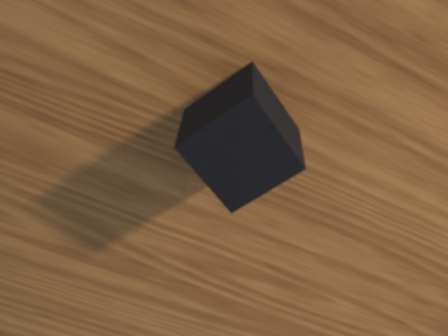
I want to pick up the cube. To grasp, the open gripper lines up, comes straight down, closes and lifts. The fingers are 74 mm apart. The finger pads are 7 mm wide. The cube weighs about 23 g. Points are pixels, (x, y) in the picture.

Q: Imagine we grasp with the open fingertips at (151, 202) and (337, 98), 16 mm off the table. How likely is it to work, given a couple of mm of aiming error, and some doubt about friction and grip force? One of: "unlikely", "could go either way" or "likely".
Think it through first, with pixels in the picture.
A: Way in: clear.
The fingers overlap it by 13 mm from their tips.
Width at the pads: 28 mm
Once gripped, the pads press on it head-on.
Weight: about 23 g
Center of mass: (241, 137), 4 mm horizontally from the middle of where it's gripped
The pads can hold that.
Answer: likely
